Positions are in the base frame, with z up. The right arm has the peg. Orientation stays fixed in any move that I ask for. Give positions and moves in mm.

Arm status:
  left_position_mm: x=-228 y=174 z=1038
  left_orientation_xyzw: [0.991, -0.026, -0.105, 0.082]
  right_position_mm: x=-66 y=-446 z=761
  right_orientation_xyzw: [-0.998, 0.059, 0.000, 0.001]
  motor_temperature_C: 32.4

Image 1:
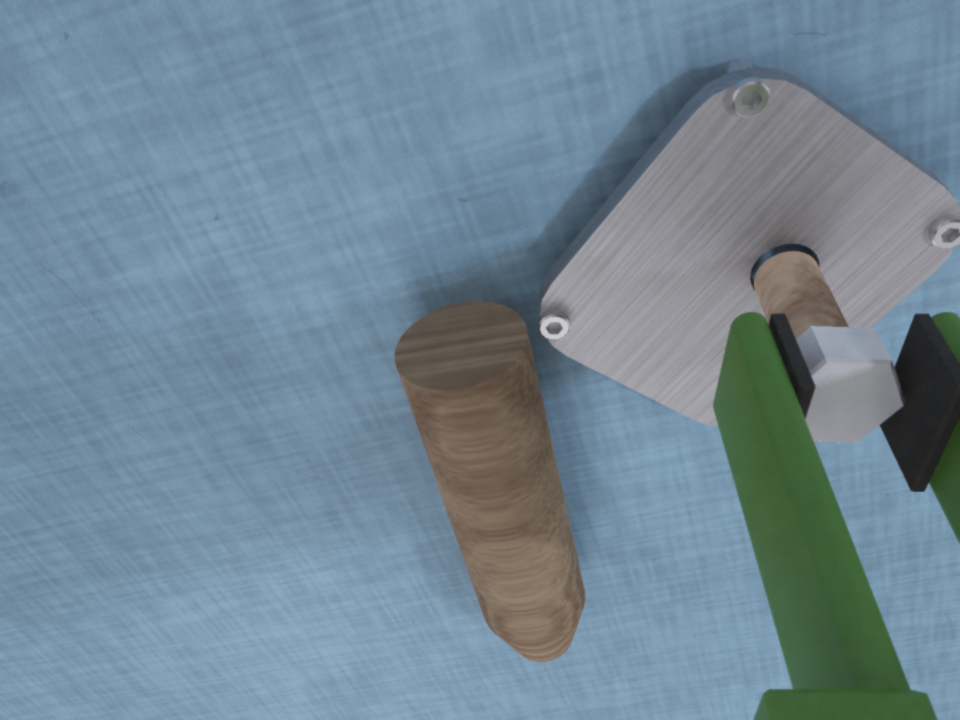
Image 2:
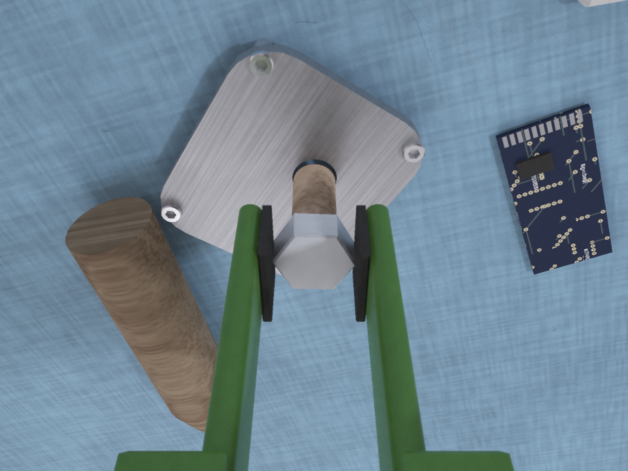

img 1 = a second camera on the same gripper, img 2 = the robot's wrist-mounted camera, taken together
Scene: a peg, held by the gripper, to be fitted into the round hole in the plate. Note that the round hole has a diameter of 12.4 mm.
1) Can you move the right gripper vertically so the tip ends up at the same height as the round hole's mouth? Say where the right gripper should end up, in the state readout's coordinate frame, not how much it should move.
x=-66 y=-446 z=761

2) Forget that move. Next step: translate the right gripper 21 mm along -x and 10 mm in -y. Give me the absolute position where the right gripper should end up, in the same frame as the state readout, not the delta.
x=-87 y=-456 z=761
